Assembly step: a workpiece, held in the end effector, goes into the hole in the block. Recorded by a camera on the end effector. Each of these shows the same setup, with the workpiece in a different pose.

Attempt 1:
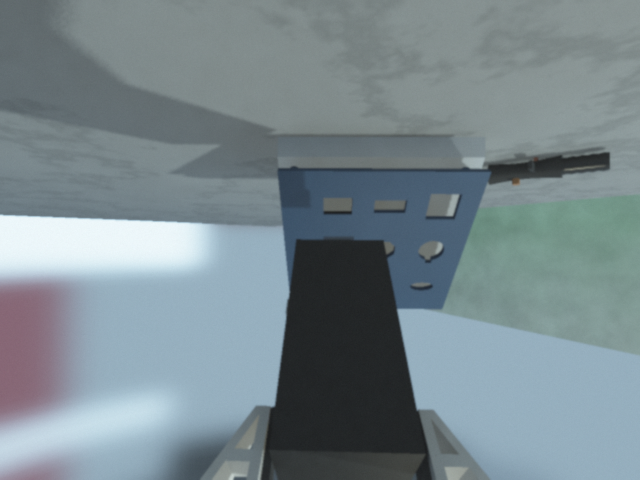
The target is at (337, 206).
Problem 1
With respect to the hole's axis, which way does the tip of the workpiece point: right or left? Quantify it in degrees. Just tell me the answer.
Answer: 0°

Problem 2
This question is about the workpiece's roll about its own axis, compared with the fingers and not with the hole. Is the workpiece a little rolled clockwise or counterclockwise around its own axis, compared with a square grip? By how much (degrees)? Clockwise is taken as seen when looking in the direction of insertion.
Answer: 0°

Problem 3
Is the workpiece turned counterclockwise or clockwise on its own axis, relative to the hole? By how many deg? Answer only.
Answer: 0°

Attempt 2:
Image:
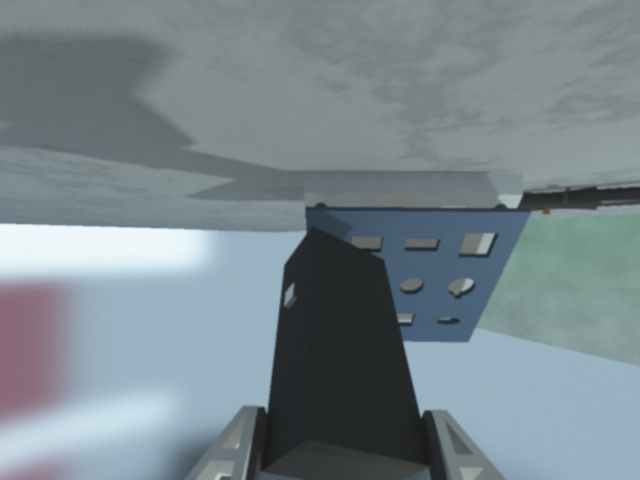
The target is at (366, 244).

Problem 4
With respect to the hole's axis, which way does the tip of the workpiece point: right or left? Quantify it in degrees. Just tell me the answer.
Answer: 2° left

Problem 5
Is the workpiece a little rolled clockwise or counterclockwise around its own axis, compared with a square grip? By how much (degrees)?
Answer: 31° clockwise

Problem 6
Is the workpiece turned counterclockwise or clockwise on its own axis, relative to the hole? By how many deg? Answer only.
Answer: 31° clockwise

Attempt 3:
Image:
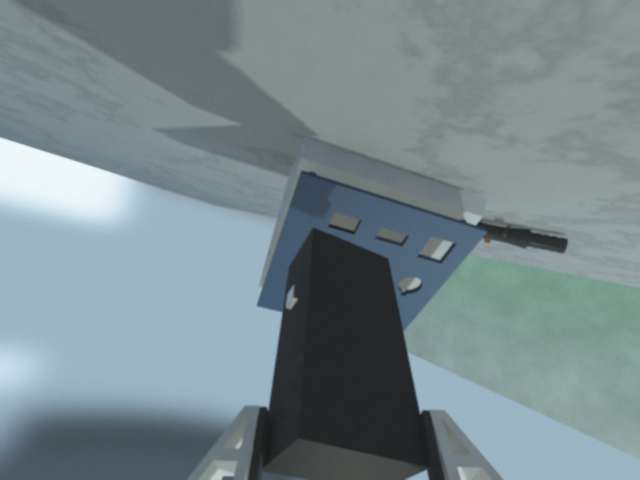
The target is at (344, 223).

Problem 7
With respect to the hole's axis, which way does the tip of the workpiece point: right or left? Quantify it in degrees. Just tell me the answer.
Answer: 0°

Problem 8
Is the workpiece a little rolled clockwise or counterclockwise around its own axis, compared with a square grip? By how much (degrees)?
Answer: 27° clockwise

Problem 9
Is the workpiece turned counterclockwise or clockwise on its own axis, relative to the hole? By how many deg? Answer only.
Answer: 8° clockwise
